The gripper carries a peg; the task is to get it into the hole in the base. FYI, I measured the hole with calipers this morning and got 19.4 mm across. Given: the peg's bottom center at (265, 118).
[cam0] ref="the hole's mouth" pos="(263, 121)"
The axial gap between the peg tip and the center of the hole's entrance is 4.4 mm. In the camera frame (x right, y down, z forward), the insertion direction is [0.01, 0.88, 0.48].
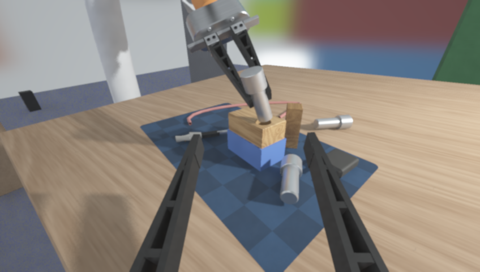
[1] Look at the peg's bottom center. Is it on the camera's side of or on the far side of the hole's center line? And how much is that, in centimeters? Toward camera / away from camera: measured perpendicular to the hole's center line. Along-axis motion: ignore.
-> Can't tell exactly from this view: somewhere between 0.50 cm to the camera's side and 0.80 cm to the far side. I'd look again from closer, or from another side.

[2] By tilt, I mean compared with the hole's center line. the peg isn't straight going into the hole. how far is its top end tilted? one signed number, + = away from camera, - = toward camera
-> -12°

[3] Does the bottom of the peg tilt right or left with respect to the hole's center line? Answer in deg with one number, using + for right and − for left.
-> 17

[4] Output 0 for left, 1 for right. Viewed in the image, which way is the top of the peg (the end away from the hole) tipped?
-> 0

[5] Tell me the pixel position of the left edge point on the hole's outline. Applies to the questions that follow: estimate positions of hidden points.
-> (255, 121)

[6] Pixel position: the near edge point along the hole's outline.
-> (262, 125)

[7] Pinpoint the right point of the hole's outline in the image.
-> (270, 122)

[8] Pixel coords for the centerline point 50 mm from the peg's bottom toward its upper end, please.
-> (254, 82)

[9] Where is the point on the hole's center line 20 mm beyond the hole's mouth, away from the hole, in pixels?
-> (263, 106)

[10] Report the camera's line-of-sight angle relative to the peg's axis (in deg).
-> 56°

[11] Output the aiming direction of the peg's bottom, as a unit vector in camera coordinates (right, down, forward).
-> [0.32, 0.74, 0.59]

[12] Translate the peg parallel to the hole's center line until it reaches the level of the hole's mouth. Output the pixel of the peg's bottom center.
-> (265, 121)
